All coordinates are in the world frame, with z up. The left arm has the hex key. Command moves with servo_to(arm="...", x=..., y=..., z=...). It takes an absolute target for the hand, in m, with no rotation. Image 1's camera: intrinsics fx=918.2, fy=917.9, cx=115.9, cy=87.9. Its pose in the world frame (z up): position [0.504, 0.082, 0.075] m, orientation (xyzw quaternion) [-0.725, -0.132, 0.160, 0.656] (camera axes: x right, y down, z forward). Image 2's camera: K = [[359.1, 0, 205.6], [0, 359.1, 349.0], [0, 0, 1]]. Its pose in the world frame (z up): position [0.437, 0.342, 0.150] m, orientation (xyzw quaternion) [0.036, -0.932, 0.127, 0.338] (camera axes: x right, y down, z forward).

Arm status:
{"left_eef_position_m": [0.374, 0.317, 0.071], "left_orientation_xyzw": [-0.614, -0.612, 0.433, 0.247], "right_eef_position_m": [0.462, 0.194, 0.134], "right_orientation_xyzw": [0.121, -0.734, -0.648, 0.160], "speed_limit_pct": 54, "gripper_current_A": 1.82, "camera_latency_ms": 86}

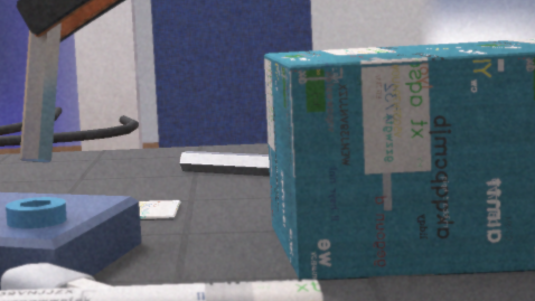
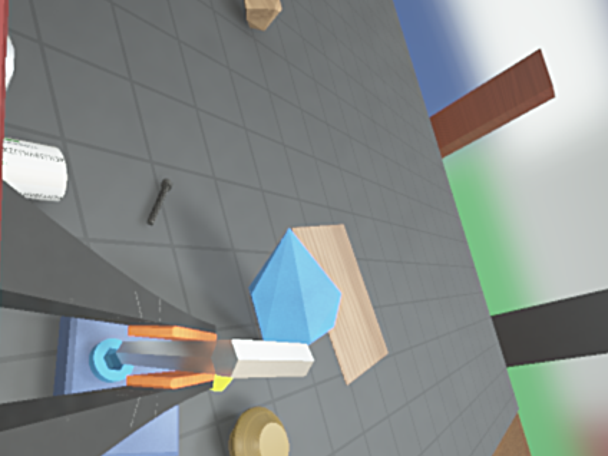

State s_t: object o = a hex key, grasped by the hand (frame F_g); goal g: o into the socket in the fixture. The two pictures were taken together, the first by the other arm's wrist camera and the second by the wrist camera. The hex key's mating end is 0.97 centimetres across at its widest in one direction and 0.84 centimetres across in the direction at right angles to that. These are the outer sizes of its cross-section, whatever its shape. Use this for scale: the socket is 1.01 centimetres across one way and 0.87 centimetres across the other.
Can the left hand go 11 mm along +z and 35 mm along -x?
servo_to(arm="left", x=0.339, y=0.317, z=0.082)
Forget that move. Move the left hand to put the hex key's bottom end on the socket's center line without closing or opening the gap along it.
servo_to(arm="left", x=0.373, y=0.317, z=0.071)
